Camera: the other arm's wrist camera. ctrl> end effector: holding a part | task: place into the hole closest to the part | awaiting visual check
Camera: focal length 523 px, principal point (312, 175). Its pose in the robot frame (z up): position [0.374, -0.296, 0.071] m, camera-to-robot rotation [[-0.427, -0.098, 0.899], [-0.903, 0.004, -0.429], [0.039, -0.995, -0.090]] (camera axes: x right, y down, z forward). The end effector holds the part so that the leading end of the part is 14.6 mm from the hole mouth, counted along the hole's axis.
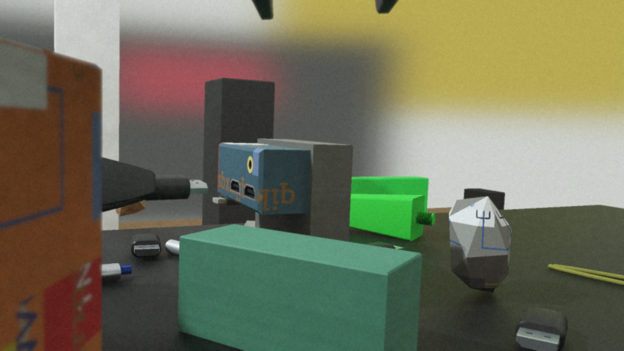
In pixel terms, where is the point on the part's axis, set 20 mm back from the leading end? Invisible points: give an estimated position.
(161, 187)

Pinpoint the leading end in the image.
(203, 186)

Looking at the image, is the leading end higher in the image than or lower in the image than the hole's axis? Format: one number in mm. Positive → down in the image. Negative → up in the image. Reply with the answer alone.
0

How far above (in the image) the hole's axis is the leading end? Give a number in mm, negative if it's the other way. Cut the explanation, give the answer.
0

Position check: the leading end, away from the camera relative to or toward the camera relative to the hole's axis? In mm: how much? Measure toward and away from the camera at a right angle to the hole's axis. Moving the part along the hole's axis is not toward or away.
Away, 5 mm

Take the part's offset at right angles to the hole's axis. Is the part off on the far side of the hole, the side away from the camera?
Yes

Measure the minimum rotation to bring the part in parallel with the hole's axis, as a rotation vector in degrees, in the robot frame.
[0, 0, -6]

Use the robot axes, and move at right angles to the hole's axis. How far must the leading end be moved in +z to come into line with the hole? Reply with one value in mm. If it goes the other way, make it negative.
0

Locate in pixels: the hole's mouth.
(235, 186)

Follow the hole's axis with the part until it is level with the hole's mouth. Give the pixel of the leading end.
(232, 185)

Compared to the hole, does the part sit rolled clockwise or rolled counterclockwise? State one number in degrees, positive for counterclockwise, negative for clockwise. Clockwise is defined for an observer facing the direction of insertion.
-4

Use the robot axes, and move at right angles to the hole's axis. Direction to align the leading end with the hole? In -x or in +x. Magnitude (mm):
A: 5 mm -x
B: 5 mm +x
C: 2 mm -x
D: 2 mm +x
A

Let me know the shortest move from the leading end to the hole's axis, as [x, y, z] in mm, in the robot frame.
[-5.1, 0.0, 0.4]

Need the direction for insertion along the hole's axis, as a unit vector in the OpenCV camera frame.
[0.90, 0.00, 0.43]

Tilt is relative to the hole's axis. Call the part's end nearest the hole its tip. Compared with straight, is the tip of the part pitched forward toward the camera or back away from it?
The tip is pitched back away from the camera.

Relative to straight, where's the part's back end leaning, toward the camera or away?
It's leaning toward the camera.
